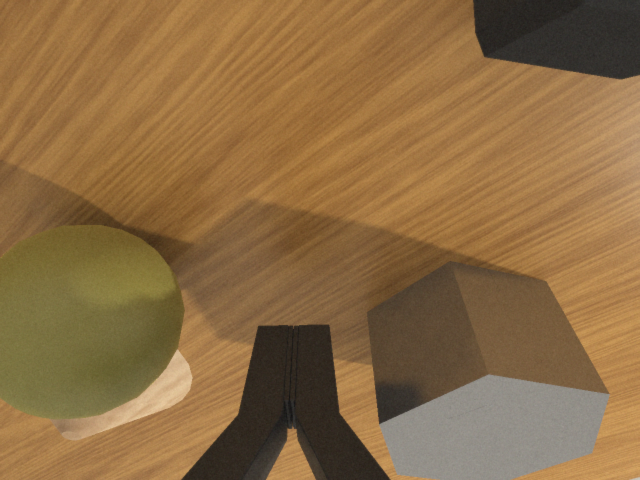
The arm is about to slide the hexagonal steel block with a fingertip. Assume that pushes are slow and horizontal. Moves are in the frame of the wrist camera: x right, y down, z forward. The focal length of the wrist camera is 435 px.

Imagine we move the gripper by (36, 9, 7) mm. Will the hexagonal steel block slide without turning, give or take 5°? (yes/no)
yes

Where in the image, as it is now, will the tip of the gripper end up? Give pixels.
(408, 362)

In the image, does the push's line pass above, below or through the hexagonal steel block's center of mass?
Through it
